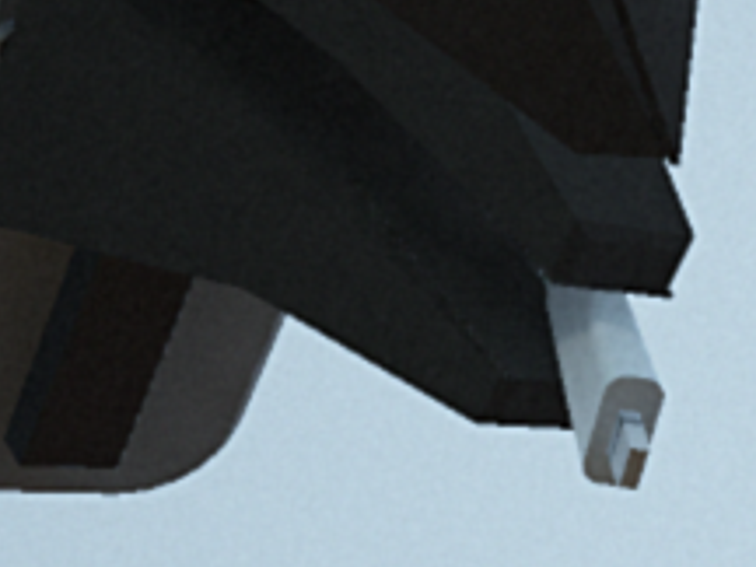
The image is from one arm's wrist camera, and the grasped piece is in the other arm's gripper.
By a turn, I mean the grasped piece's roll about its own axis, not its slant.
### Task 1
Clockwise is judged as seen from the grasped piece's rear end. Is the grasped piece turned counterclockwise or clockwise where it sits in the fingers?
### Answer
Clockwise
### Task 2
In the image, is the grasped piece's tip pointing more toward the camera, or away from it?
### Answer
Toward
